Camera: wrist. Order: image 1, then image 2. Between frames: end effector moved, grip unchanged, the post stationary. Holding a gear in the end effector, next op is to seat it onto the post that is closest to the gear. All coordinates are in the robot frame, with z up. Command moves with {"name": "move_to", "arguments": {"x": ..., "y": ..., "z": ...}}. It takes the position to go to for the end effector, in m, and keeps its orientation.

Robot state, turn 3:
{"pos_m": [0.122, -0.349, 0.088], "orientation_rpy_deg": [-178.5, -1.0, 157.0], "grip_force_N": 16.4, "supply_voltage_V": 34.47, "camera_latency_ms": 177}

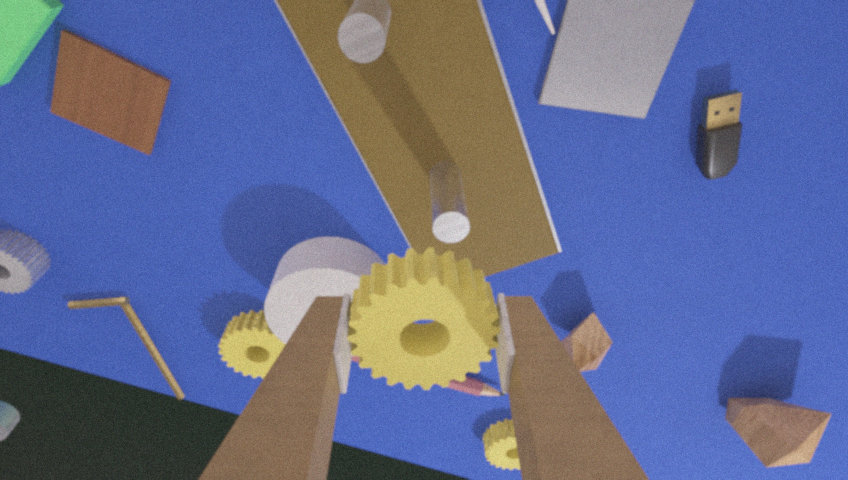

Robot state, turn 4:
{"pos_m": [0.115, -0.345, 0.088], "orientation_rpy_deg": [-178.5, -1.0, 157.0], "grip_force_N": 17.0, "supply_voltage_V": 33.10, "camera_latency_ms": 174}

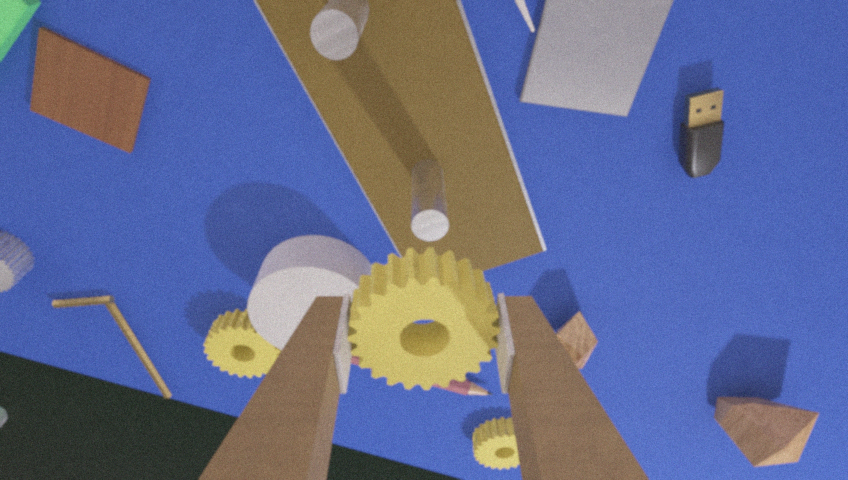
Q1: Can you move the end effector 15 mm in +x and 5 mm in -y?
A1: {"name": "move_to", "arguments": {"x": 0.130, "y": -0.350, "z": 0.088}}
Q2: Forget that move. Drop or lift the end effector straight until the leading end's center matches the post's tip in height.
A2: {"name": "move_to", "arguments": {"x": 0.115, "y": -0.345, "z": 0.048}}
